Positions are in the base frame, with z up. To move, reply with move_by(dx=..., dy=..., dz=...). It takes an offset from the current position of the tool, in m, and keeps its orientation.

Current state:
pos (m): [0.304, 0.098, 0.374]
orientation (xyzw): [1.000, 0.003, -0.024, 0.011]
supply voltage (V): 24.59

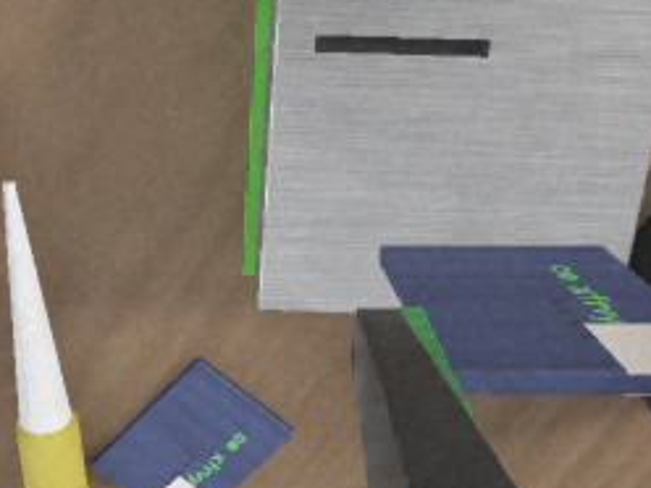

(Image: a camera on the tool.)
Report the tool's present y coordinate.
0.098 m
